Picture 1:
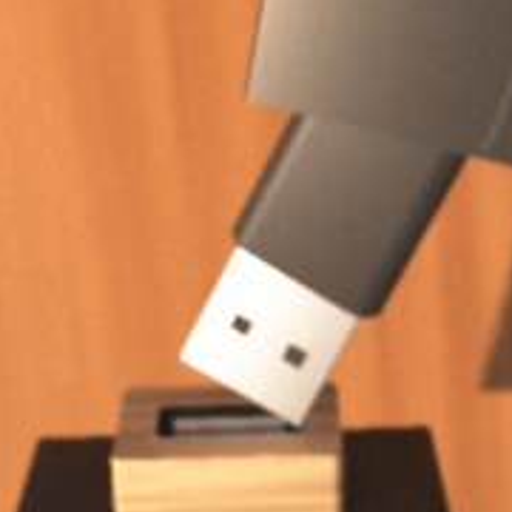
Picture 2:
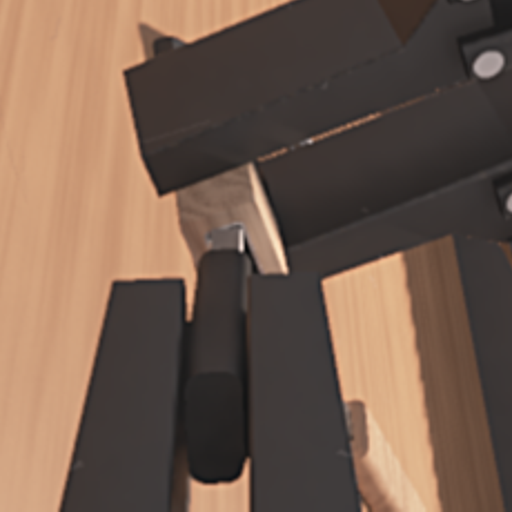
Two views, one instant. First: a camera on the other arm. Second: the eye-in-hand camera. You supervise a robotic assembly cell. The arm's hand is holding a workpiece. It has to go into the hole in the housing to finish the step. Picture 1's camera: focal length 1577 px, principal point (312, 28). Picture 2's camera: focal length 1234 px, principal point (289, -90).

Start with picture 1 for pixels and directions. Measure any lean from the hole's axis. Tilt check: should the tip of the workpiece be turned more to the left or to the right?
right

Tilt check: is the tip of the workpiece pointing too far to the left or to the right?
left

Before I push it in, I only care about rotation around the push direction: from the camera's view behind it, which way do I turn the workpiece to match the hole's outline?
Counterclockwise

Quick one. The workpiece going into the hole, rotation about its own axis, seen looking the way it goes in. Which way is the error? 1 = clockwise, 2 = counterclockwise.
1

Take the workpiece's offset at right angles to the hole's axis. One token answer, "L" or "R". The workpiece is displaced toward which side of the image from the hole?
R

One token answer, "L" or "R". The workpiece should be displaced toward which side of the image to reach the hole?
L

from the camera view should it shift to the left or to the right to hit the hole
to the left

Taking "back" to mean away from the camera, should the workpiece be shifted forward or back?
forward

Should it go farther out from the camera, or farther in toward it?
Farther in toward the camera, 1.0 mm.

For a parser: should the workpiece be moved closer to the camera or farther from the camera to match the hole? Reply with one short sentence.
It should be moved closer to the camera.
